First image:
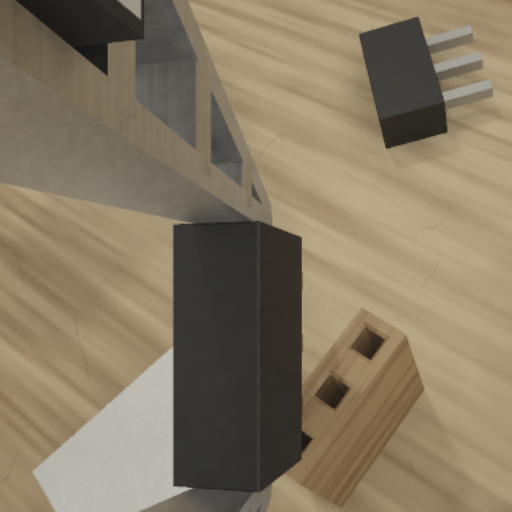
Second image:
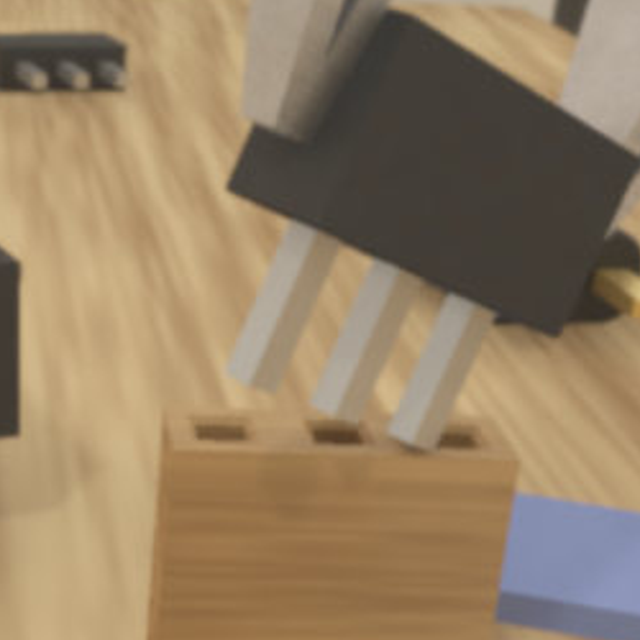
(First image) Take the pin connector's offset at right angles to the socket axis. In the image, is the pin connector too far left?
Yes
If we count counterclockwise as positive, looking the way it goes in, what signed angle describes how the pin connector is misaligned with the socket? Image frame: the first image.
32°
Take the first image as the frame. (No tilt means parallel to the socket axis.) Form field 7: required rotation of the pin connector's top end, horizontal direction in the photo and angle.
Right, 2°
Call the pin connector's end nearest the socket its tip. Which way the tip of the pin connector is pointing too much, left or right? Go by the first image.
It points too much to the right.
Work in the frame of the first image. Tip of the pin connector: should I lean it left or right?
Left.
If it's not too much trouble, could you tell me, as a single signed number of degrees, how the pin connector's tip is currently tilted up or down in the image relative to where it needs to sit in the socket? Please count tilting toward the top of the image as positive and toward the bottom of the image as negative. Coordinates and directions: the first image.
+24°
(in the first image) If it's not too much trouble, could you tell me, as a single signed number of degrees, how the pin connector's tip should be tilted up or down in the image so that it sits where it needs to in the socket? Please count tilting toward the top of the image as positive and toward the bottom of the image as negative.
-24°
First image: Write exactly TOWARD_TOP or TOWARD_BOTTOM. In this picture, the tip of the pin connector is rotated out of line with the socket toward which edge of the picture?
TOWARD_TOP
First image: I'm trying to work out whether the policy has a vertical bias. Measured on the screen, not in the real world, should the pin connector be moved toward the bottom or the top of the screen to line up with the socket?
Bottom
